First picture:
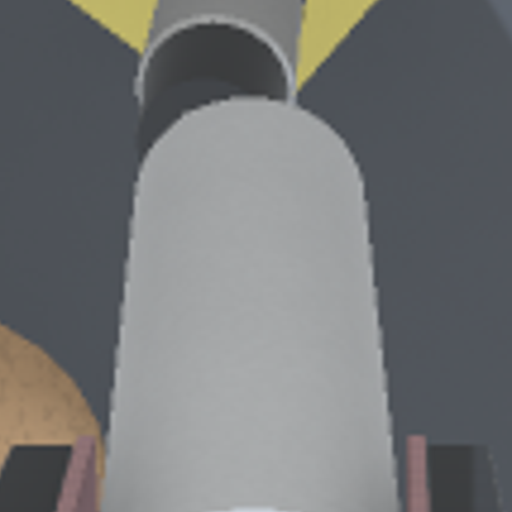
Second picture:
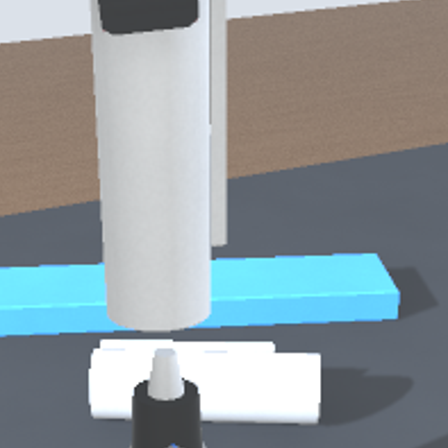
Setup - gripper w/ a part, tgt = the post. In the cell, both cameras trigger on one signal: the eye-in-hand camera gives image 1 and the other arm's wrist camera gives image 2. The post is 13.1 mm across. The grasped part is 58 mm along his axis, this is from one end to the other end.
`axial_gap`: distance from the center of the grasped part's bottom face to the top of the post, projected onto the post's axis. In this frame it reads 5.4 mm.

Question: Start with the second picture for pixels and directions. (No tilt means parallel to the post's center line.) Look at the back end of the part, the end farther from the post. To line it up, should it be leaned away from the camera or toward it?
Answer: Toward it
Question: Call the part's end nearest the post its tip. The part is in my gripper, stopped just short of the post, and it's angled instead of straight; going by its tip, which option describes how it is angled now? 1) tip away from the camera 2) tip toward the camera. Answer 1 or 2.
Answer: 2
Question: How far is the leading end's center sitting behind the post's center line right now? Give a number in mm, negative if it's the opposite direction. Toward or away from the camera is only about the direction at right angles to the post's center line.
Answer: 4
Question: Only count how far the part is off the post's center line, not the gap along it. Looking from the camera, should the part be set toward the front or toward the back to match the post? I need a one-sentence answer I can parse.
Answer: It should be set toward the front.
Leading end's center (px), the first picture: (250, 203)
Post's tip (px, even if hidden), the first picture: (199, 182)
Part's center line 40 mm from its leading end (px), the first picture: (250, 473)
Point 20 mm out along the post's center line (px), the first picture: (180, 297)
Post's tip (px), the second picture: (165, 351)
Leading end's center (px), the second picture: (158, 312)
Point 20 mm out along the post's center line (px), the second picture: (162, 240)
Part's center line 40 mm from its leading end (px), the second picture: (151, 70)
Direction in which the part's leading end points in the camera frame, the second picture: [0.02, 0.86, 0.51]
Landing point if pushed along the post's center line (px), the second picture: (159, 341)
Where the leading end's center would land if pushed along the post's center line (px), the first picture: (253, 174)
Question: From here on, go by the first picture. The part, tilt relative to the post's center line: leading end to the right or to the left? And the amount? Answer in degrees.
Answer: Left, 3.0°
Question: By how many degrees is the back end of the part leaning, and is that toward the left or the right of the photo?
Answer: 3.0°, toward the right.
